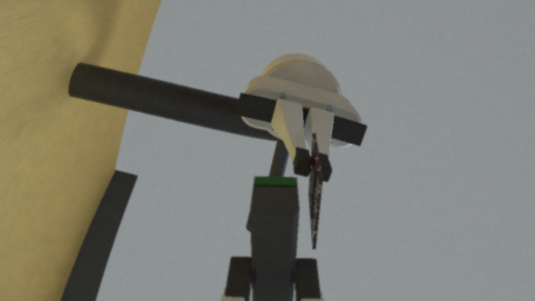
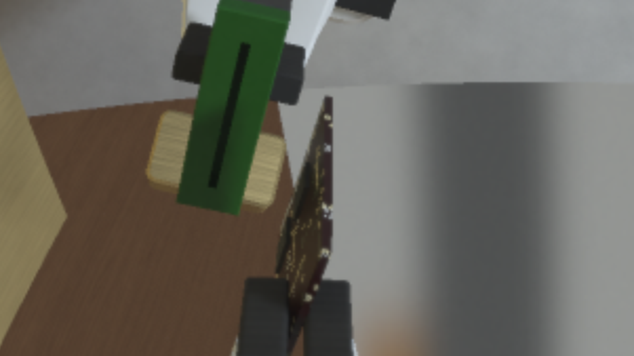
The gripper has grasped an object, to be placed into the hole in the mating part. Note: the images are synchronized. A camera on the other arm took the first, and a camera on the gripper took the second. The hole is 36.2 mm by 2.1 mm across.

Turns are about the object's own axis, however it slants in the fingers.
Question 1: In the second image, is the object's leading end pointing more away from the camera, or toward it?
Away
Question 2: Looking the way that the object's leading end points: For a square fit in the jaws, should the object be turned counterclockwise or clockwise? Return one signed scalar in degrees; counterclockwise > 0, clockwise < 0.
13
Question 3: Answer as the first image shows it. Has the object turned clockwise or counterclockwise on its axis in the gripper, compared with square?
Counterclockwise
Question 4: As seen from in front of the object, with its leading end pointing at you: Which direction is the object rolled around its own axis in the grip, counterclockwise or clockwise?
Counterclockwise
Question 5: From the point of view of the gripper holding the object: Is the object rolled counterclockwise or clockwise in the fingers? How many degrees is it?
13° clockwise
